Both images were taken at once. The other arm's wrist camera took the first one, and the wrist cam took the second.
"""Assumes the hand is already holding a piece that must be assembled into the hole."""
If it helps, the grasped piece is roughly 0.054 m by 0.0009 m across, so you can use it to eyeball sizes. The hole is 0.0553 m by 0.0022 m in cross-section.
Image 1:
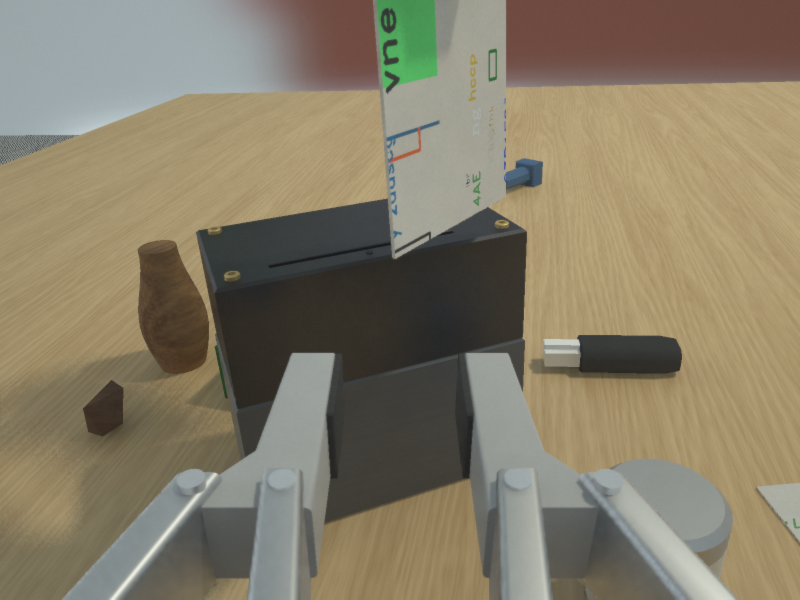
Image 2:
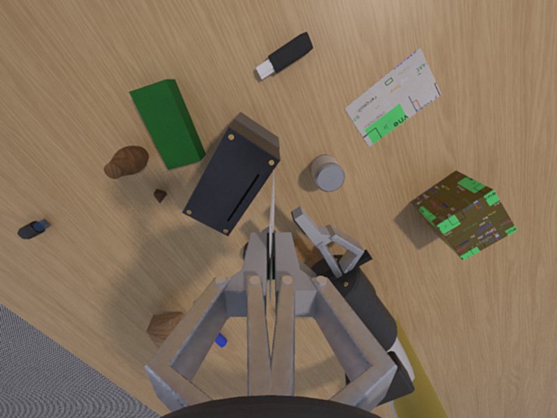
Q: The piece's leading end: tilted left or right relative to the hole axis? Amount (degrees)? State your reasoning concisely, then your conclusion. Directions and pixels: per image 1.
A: Leading end at (455, 224)
50 mm back along its center line: (448, 16)
If it were straight, that would be at (452, 16)
The difference has a component of 3.3 px left
At about 4.4 px/mm, that's 3.3 / 4.4 = 0.7 mm
Its rear end leans asin(0.7 / 50) = 1° that way, so its leading end points right
Final answer: Right, 1°
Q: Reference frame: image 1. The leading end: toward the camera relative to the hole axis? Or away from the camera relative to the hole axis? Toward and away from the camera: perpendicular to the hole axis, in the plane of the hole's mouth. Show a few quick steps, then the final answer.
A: Image 1: leading end at (455, 224), hole at (365, 248)
Image 2: leading end at (273, 200), hole at (242, 199)
Let g be the gap along the axis, d the offset away from image 1's camera, and s the offset to the right in image 1
s ≈ 24.9 mm
In image 1 it looks 4.3 mm out along the axis: 0.93 g + 0.38 d - 0.03 s = 4.3
In image 2 it looks 25.8 mm across the axis (right is positive): -0.78 d + 0.63 s = 25.8
Solving: g = 10.7 mm, d = -13.0 mm
Final answer: Toward
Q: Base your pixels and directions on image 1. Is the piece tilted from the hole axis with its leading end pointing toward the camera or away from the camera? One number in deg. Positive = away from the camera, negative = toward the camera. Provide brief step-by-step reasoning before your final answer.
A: If it were straight, the piece would be seen about 70° from end-on
It's seen about 71° from end-on
Its rear end leans 71 - 70 = 1° away from the camera, so its leading end points toward the camera
Final answer: -1
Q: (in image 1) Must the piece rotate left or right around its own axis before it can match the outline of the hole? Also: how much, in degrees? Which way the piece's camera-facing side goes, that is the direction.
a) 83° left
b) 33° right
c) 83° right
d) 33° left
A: d
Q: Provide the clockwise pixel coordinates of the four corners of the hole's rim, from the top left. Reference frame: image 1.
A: (269, 264), (450, 230), (453, 232), (270, 267)
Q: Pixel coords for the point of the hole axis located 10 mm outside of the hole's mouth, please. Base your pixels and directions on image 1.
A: (362, 214)
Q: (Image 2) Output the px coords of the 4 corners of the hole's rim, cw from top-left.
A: (257, 174), (259, 175), (229, 221), (227, 220)
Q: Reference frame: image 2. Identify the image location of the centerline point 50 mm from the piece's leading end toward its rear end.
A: (272, 231)
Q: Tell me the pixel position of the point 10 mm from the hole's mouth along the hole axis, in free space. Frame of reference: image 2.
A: (241, 204)
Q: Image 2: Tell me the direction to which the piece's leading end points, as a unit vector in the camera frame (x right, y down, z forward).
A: [0.03, -0.47, 0.88]
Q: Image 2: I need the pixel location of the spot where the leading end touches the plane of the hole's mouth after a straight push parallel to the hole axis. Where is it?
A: (273, 194)
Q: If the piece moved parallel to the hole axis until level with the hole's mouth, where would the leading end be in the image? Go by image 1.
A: (455, 262)
